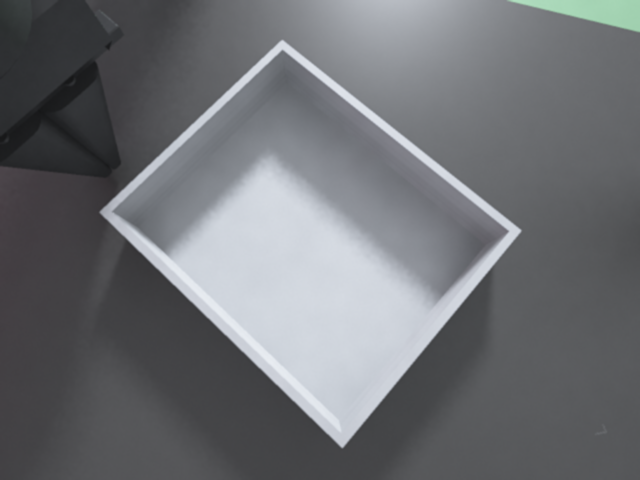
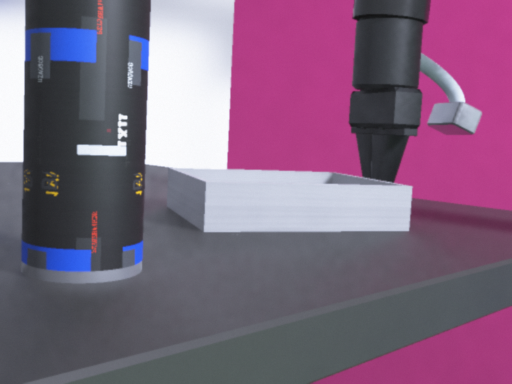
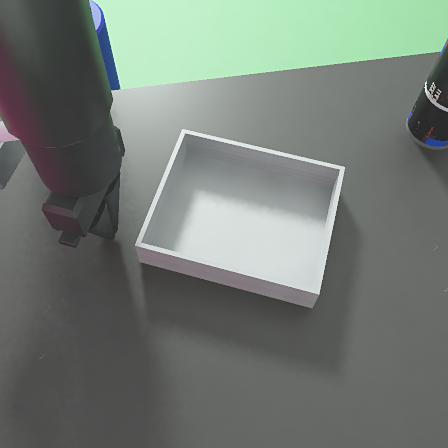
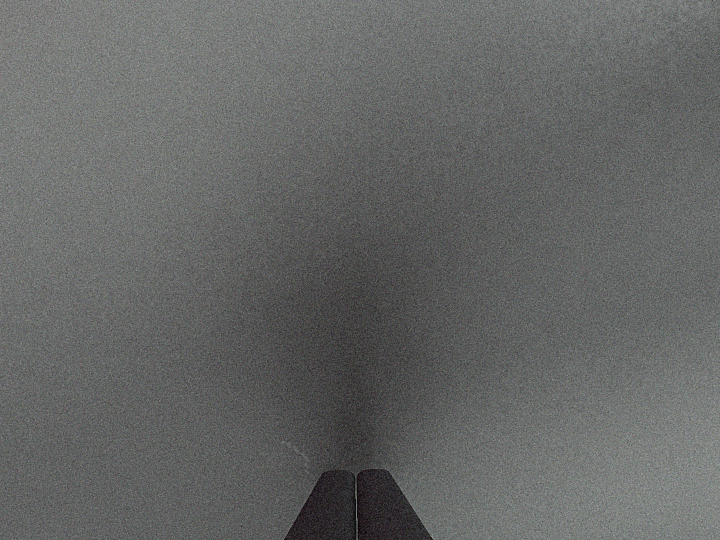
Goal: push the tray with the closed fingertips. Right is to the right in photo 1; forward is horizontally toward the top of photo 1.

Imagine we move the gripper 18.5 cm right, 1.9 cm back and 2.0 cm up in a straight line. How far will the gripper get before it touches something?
About 3.3 cm
